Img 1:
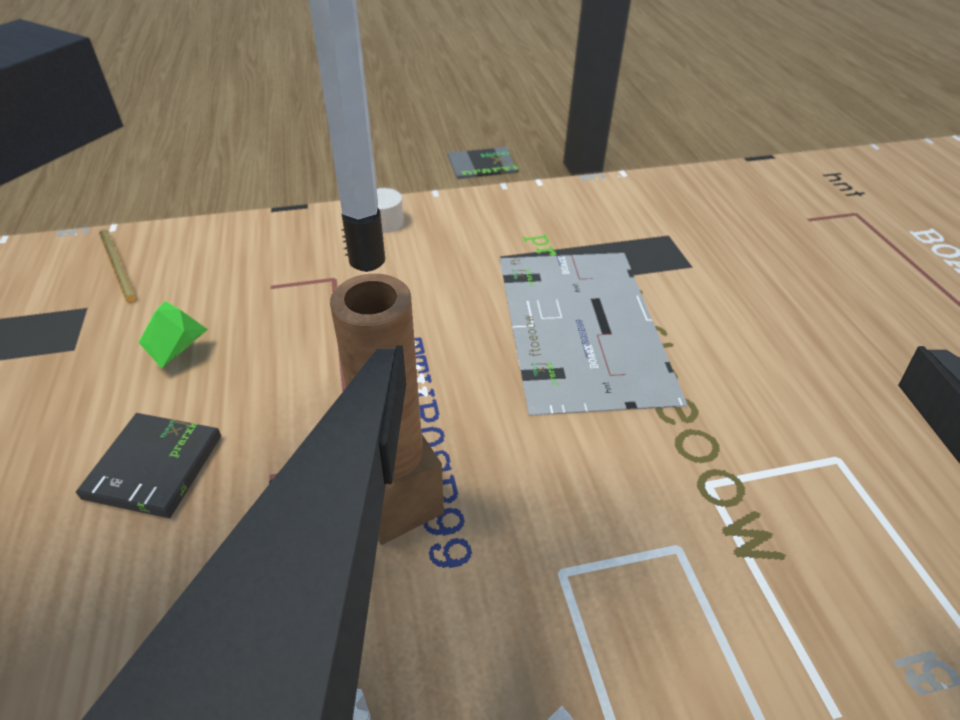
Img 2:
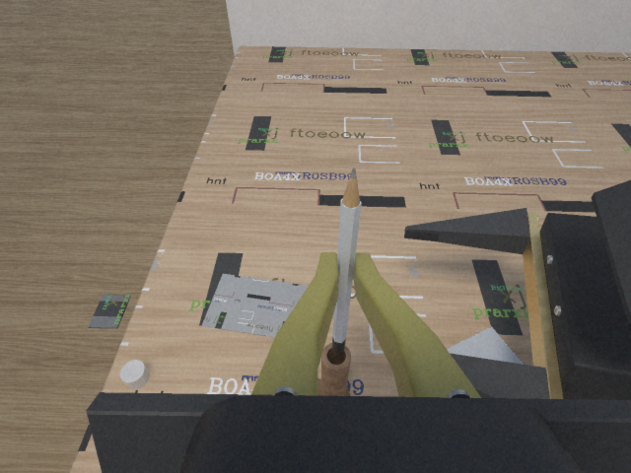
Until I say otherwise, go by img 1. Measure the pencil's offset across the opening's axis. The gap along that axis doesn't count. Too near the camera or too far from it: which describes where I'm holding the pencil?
Too near the camera.
